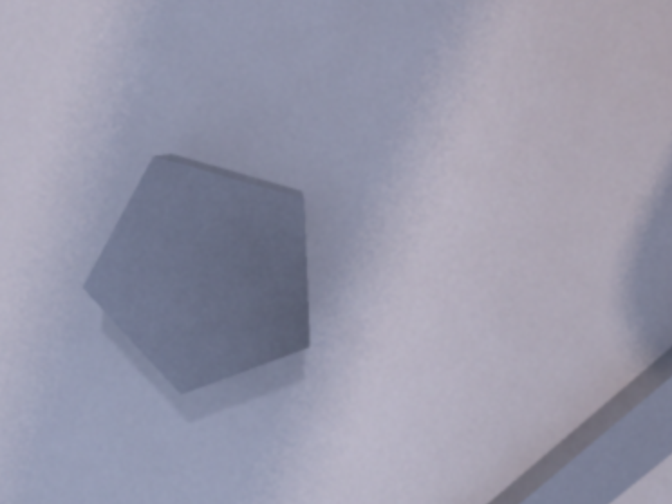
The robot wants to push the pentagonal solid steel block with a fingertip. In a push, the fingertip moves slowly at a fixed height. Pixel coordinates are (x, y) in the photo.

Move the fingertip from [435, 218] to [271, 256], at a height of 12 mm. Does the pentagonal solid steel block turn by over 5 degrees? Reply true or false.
false
